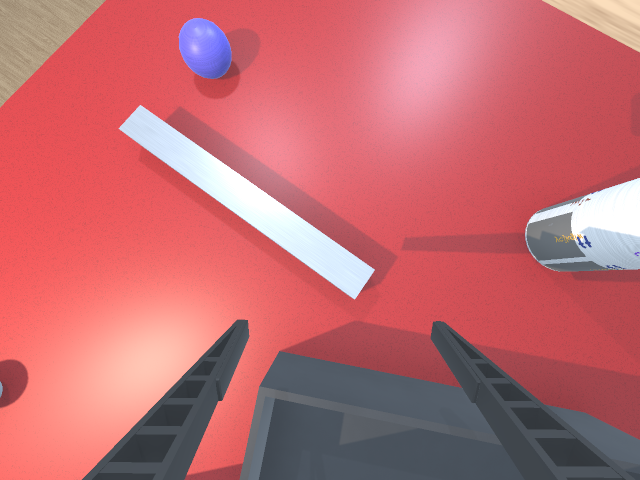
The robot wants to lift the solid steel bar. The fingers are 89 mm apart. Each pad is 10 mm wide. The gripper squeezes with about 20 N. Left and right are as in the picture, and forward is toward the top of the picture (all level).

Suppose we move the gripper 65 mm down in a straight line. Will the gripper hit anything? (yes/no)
no
